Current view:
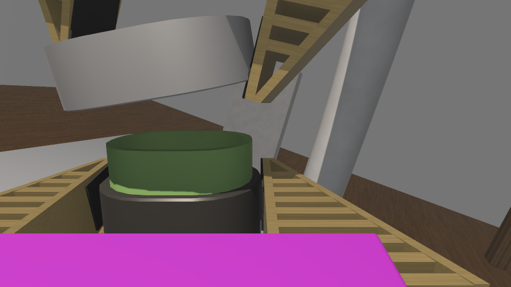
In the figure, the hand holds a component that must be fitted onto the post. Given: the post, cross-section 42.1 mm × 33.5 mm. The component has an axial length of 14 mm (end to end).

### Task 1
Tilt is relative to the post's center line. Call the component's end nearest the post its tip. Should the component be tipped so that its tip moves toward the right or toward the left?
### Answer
Its tip should move toward the left.

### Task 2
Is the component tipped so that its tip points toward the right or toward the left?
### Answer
Its tip points toward the right.

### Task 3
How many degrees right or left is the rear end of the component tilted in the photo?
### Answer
10° left.

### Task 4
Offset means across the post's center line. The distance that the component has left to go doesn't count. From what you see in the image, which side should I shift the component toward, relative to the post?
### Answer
The right

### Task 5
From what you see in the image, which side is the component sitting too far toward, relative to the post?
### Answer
The left

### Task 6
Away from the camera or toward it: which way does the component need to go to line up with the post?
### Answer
away

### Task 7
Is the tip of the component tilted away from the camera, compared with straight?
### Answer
Yes

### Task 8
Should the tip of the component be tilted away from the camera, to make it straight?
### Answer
No

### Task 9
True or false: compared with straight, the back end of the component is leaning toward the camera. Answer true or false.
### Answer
true
